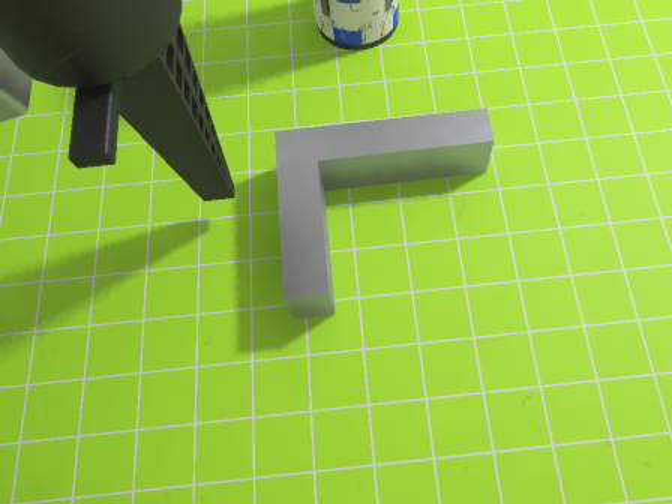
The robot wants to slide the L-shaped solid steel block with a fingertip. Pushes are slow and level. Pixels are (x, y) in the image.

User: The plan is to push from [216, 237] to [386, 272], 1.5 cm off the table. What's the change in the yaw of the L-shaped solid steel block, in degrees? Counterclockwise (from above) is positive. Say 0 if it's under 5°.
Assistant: 40
